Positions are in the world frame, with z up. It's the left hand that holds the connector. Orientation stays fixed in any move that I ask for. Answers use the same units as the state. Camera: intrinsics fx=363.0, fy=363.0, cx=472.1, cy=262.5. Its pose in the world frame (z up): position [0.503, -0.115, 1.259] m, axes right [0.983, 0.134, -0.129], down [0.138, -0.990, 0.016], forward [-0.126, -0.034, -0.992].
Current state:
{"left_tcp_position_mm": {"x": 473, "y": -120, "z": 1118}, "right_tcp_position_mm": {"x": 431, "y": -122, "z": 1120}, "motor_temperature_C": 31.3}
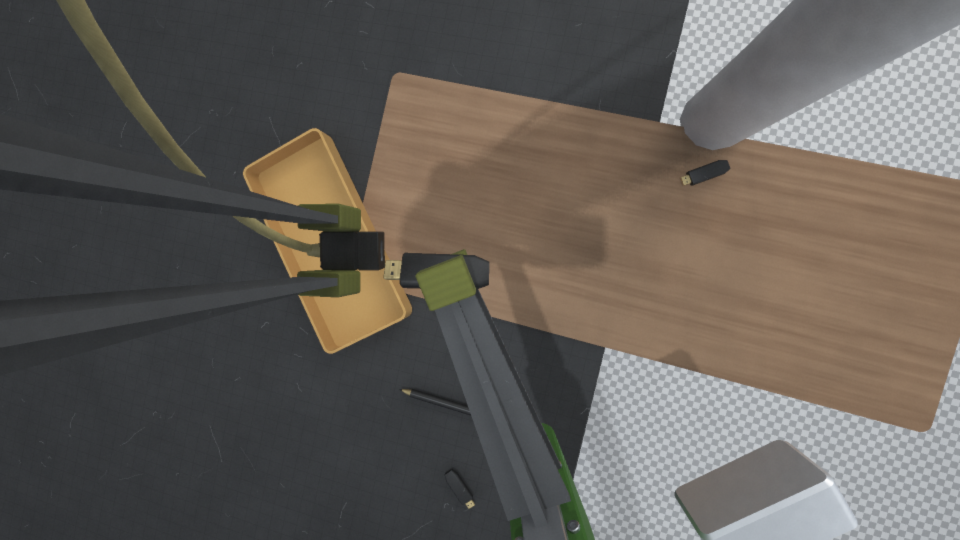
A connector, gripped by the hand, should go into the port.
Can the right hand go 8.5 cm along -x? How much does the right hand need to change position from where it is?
{"x": -85, "y": 0, "z": 0}
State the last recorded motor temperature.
31.3 C
